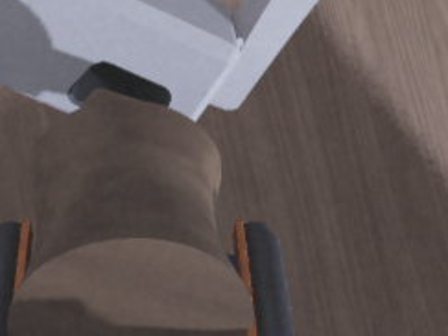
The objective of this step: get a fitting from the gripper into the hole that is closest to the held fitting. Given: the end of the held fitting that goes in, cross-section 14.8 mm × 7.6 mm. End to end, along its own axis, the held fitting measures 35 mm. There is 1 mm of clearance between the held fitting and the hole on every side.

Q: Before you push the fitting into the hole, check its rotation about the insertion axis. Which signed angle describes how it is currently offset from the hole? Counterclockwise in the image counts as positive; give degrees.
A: +4°
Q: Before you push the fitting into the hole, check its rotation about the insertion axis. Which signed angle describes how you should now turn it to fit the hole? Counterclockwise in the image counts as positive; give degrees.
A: -4°
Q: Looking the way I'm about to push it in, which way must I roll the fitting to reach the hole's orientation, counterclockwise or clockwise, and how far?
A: Clockwise, 4°.
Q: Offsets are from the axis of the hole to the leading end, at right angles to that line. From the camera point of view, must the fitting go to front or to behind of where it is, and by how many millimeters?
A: To behind, 3 mm
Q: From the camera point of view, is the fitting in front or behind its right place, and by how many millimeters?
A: In front, 3 mm
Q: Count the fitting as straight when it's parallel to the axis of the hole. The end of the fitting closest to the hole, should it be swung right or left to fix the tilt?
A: It should be swung right.
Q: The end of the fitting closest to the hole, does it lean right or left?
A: It leans left.
